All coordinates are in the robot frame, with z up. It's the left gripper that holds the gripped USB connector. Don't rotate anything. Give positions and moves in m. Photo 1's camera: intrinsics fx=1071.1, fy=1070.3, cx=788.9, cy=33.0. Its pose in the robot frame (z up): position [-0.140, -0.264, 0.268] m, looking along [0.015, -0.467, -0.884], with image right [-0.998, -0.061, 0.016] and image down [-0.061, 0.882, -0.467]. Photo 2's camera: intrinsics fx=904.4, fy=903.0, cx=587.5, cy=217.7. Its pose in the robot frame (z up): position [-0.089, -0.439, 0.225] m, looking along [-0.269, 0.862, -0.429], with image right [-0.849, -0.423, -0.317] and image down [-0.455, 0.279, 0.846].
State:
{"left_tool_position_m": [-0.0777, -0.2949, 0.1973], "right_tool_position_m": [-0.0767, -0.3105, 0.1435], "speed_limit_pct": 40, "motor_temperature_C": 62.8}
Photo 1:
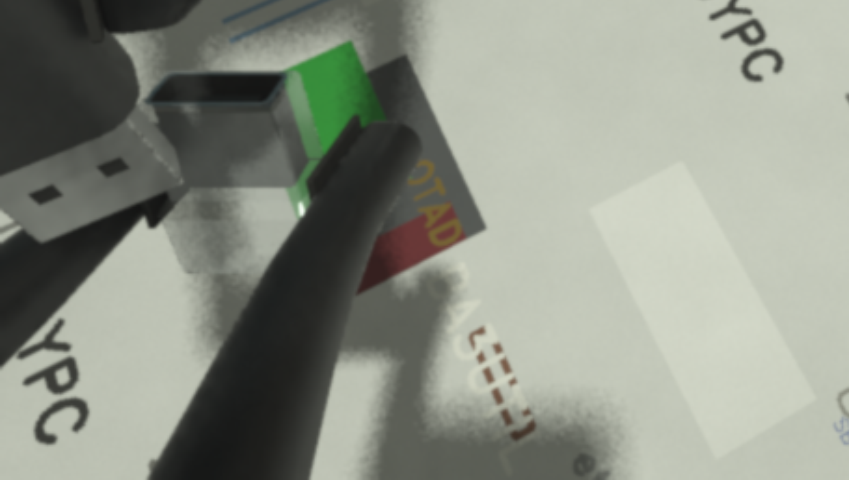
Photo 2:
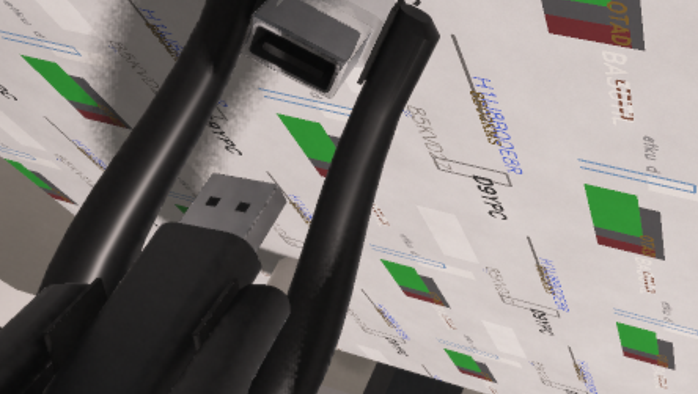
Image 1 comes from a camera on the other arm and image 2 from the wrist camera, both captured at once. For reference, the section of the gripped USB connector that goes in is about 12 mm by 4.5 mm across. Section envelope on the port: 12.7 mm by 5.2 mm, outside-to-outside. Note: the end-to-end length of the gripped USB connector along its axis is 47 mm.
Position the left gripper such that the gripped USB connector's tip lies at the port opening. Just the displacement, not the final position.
[0.0028, -0.0174, -0.0153]
